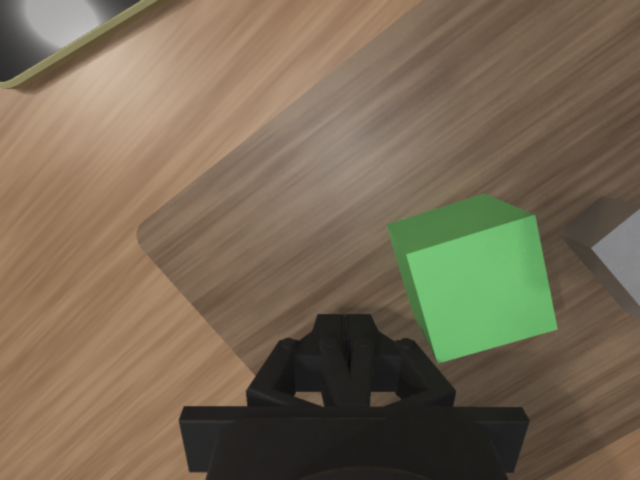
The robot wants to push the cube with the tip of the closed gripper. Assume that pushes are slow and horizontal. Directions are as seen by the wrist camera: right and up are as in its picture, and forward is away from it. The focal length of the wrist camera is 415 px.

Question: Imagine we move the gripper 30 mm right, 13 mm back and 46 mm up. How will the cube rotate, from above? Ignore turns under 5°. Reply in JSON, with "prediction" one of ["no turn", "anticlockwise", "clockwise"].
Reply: {"prediction": "clockwise"}

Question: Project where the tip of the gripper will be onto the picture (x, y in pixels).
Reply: (423, 219)

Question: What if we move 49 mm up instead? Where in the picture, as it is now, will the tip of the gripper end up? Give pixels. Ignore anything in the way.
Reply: (343, 213)

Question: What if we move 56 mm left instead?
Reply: (209, 331)
